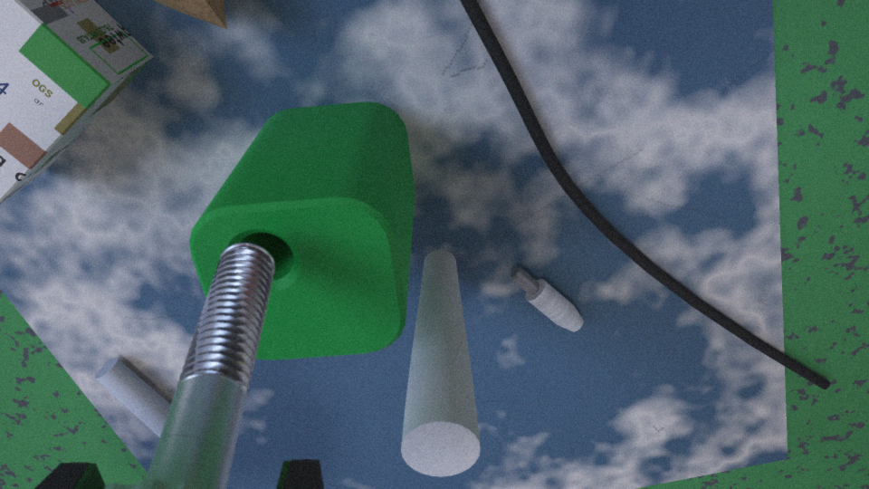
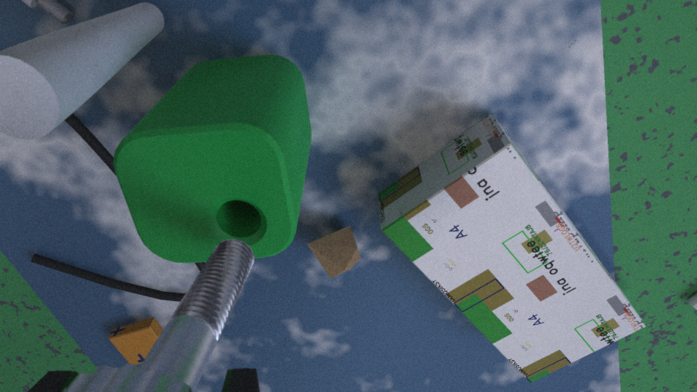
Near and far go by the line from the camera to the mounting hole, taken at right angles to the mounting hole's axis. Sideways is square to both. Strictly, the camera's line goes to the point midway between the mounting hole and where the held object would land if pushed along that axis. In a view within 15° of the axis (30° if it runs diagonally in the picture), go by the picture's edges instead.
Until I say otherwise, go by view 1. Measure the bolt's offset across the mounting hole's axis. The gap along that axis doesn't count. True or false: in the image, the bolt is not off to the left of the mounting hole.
False

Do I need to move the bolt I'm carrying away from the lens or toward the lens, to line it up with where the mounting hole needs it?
I need to move it away from the lens.

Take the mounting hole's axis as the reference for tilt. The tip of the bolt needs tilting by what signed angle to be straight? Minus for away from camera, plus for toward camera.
-5°

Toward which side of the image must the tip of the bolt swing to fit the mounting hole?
Right
